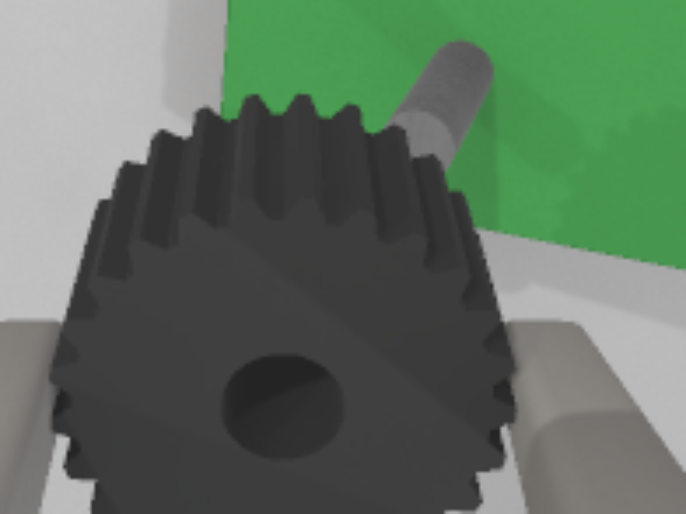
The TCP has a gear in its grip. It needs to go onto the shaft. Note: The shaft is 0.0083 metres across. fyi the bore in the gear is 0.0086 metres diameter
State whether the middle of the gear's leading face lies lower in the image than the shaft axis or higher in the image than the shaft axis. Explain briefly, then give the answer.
Leading end at [283, 276], shaft at [416, 146]
Gap along the axis ≈ 39.8 mm
Pushed straight on, it lands at [392, 117]
Its miss has a component of 26.0 px toward the top of the picture
Scale that way ≈ 8.65 px/mm
Offset = 26.0 / 8.65 = 3.0 mm
Answer: Higher

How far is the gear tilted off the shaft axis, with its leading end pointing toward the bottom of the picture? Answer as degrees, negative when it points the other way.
-5

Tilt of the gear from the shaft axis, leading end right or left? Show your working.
Leading end at [283, 276]
10 mm back along its center line: [282, 347]
If it were straight, that would be at [242, 335]
The difference has a component of 38.6 px right
At about 12.95 px/mm, that's 38.6 / 12.95 = 3.0 mm
Its rear end leans asin(3.0 / 10) = 17° that way, so its leading end points left
Answer: Left

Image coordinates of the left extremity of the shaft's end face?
[380, 142]

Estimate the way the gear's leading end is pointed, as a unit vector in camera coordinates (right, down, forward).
[0.00, -0.31, 0.95]
